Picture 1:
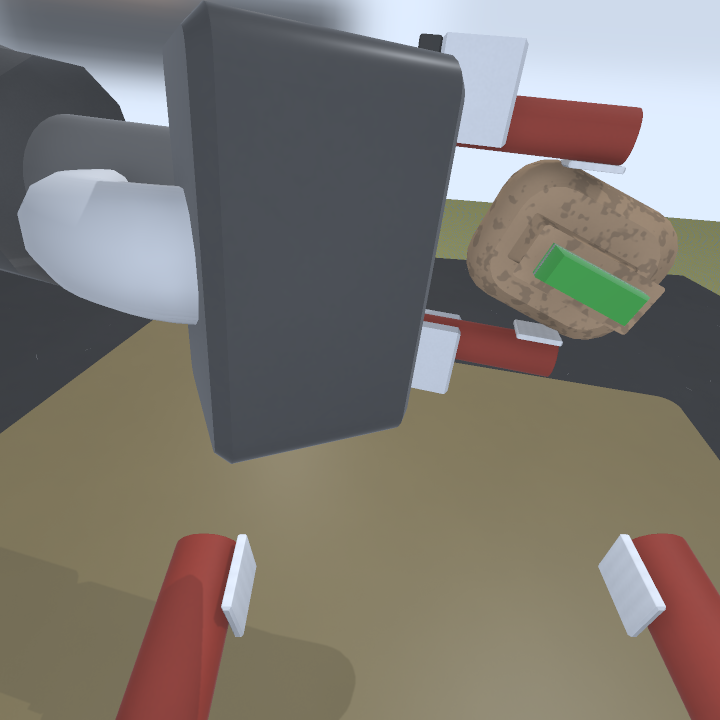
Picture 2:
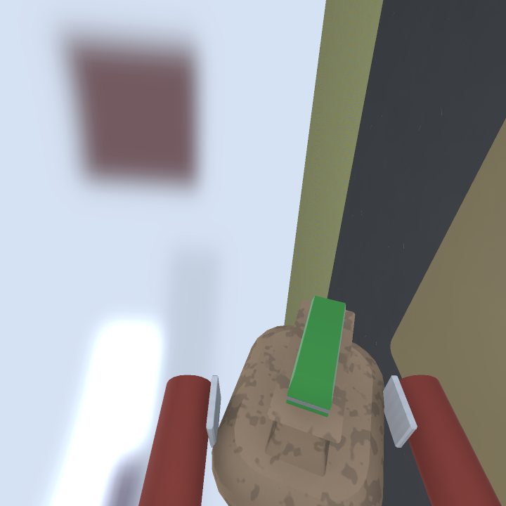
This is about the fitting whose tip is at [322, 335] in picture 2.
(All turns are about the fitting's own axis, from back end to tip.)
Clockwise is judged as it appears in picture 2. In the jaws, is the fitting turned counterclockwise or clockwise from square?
Clockwise
